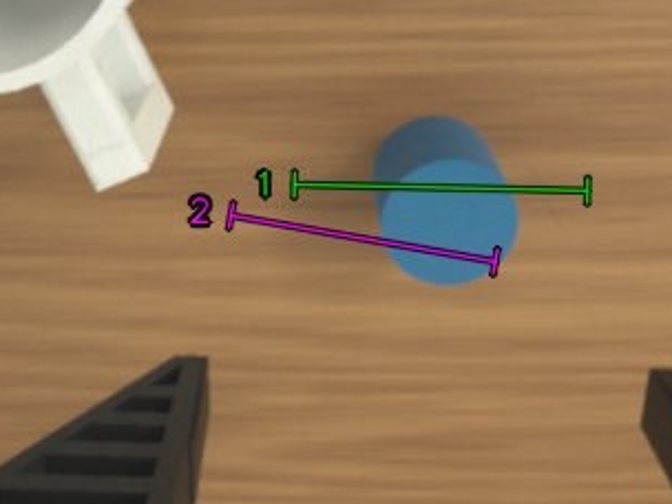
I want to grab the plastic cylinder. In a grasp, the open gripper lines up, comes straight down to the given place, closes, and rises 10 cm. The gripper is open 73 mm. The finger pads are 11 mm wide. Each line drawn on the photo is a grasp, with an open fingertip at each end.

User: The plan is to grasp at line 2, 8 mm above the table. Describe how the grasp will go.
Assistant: A finger catches its edge, and pushes it aside.
